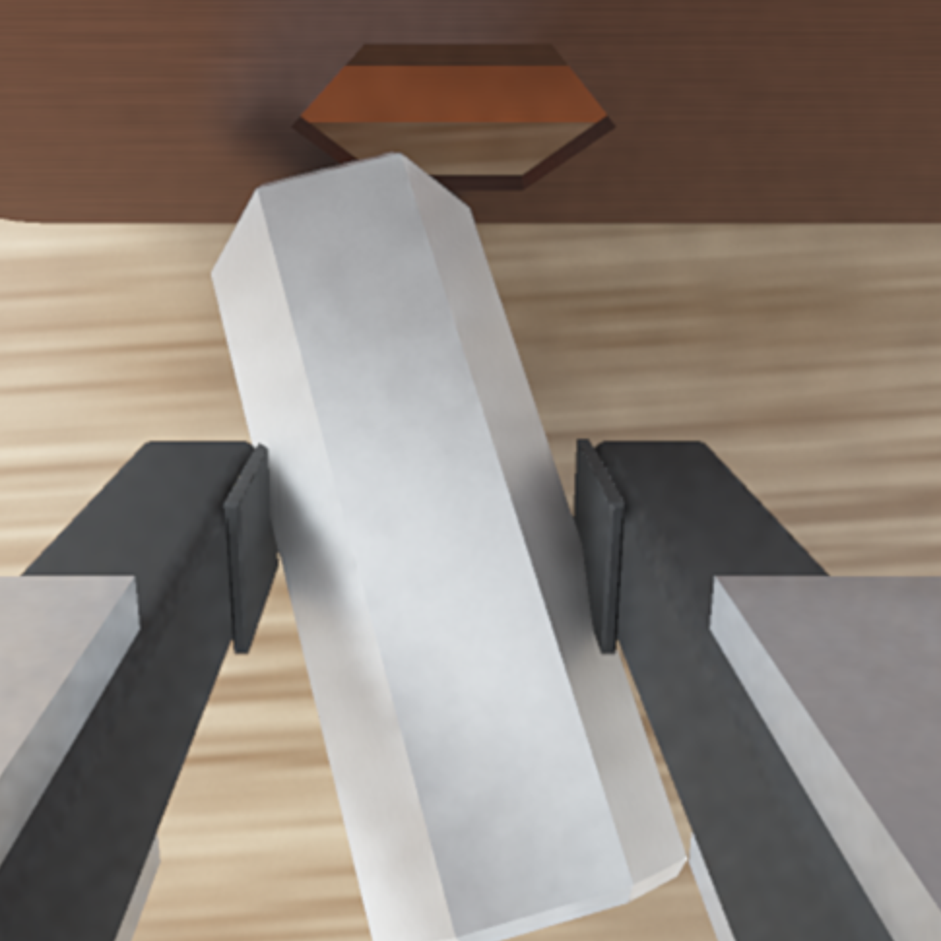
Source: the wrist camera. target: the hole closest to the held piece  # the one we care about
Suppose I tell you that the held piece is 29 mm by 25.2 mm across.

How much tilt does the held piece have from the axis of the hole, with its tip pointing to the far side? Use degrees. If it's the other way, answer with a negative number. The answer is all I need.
9
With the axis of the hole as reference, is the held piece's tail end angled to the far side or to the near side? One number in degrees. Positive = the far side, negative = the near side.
-9
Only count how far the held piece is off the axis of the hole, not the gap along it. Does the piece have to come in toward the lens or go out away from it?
in
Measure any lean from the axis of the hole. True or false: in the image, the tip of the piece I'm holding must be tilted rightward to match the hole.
True
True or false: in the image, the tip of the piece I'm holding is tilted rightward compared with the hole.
False
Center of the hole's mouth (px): [453, 127]
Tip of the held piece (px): [338, 231]
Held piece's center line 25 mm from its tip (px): [397, 436]
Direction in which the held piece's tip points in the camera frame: [-0.27, -0.91, 0.30]
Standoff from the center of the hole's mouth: 4 mm
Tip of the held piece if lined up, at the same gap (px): [453, 162]
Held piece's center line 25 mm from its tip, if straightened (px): [335, 454]
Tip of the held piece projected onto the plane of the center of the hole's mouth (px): [338, 199]
